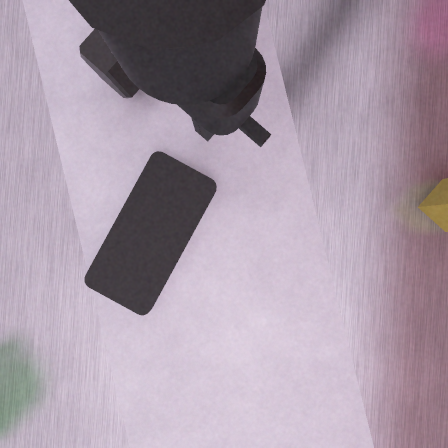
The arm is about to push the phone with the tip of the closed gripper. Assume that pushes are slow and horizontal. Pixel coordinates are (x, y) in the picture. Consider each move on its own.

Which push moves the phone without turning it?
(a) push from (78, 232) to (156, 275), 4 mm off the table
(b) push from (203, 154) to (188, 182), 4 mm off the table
(b)

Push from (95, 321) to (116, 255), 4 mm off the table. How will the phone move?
It slides, and turns clockwise by about 15° (seen from above).

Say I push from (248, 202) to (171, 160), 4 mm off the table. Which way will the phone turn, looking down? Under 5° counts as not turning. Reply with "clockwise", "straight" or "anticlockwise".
anticlockwise

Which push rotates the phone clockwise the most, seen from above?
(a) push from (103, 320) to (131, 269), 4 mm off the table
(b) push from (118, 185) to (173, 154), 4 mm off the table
(b)

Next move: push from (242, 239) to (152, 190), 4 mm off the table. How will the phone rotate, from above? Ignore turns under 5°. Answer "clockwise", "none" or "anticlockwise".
anticlockwise

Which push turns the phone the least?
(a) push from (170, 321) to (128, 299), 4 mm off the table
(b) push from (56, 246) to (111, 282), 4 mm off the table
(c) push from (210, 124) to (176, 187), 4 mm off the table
(c)

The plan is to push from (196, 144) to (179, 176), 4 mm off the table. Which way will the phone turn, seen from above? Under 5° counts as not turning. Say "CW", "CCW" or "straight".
straight

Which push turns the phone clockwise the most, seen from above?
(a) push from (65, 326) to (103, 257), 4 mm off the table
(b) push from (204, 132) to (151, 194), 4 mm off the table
(a)
